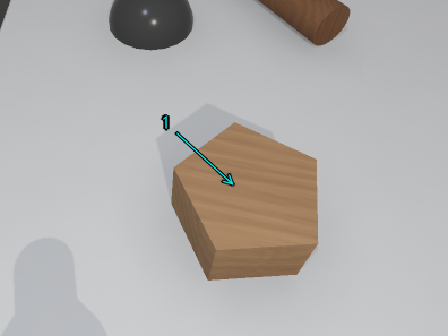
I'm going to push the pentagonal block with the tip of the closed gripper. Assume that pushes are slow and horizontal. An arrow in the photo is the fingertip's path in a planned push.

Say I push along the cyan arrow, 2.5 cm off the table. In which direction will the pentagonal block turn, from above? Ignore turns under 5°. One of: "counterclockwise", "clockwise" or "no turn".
no turn
